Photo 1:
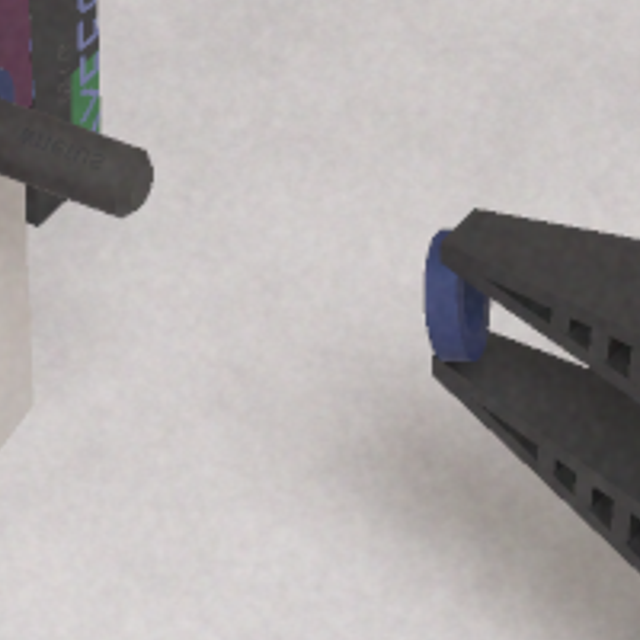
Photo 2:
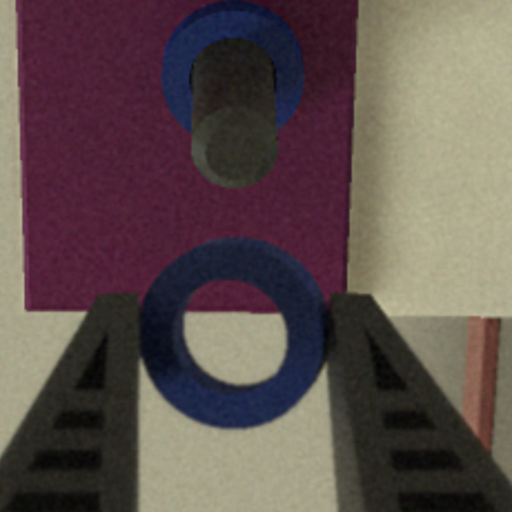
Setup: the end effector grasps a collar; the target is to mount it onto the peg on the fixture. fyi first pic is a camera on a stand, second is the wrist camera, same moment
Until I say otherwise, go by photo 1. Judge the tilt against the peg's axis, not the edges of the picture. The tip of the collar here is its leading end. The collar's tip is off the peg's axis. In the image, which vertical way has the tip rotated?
Down
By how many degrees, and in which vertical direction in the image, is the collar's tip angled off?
20.1° down
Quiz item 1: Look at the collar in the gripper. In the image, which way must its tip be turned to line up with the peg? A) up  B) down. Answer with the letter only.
A
